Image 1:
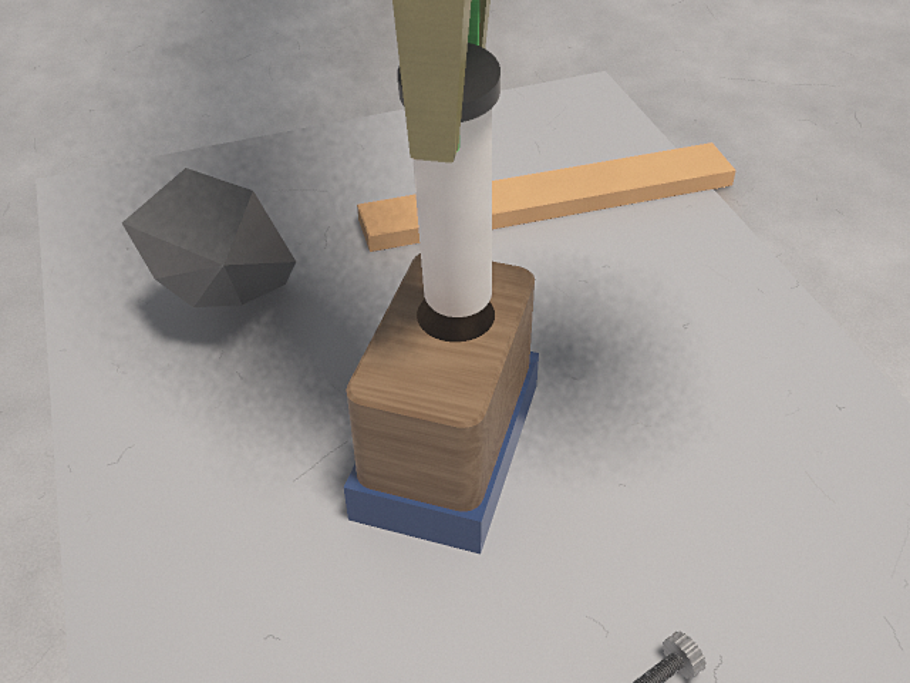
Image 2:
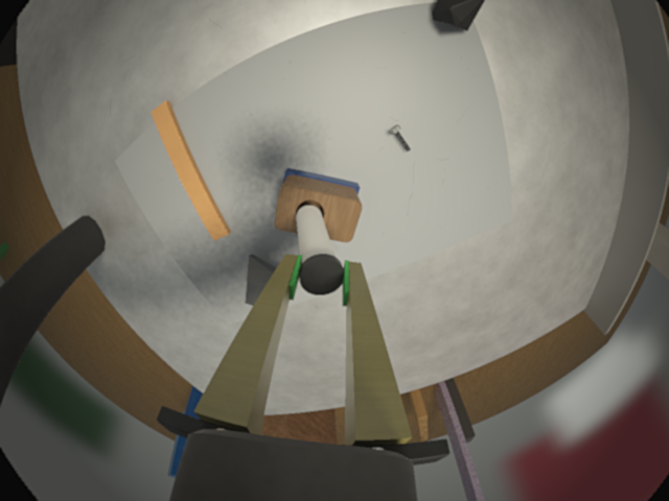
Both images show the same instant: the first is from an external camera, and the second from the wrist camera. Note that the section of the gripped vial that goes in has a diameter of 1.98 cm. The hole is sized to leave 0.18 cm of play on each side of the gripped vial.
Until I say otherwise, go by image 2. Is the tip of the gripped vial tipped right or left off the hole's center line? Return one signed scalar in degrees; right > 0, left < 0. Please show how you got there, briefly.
Tip at (308, 216)
50 mm back along its center line: (316, 250)
If it were straight, that would be at (305, 249)
The difference has a component of 10.9 px right
At about 1.65 px/mm, that's 10.9 / 1.65 = 6.6 mm
Its rear end leans asin(6.6 / 50) = 8° that way, so its tip points left
=> -8
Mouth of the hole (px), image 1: (455, 314)
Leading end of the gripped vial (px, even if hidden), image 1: (458, 293)
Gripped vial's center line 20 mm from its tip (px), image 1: (456, 245)
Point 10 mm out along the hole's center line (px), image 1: (455, 289)
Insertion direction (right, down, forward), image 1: [0.01, 0.72, 0.70]
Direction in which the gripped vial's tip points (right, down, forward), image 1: [0.03, 0.62, 0.78]
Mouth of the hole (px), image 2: (310, 213)
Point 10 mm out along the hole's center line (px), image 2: (309, 218)
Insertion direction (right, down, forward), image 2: [-0.08, -0.50, 0.86]
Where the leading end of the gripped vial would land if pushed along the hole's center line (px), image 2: (309, 212)
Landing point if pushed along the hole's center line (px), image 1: (458, 313)
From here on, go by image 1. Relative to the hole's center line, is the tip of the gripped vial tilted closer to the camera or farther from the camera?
Farther
